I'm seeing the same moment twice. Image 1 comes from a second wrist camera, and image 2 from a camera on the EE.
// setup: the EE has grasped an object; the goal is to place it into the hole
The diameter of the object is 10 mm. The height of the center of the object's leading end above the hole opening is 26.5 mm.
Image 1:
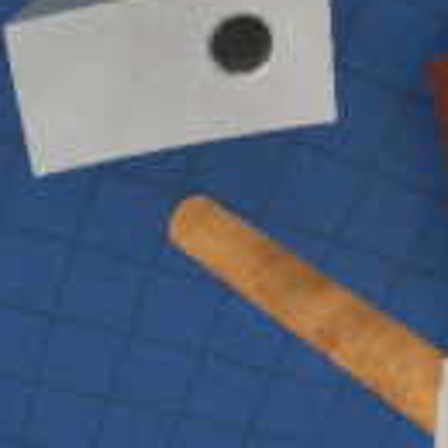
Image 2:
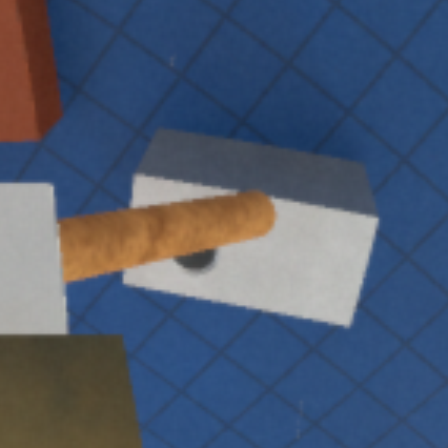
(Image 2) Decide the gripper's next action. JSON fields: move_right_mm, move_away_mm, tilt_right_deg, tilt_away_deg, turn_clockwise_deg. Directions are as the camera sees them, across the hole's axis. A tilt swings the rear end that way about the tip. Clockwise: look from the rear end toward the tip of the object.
{"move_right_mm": -13.0, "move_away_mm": 24.8, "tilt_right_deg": 31, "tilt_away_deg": 10, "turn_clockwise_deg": 0}

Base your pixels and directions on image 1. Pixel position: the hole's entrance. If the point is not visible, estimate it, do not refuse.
[242, 46]

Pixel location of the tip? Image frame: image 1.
[192, 221]

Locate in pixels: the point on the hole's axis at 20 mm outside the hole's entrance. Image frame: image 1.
[249, 68]

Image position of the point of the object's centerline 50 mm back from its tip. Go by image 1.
[387, 357]

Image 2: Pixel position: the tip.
[255, 214]

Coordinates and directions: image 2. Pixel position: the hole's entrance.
[192, 251]

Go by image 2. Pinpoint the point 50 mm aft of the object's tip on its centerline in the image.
[99, 243]

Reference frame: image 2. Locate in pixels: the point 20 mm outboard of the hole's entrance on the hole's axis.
[183, 287]

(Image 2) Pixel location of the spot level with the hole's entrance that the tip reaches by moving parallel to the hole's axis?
[259, 172]

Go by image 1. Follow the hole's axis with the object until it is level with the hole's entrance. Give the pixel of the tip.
[190, 171]

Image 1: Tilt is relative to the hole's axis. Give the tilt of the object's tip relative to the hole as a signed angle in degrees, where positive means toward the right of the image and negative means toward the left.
-30.8°
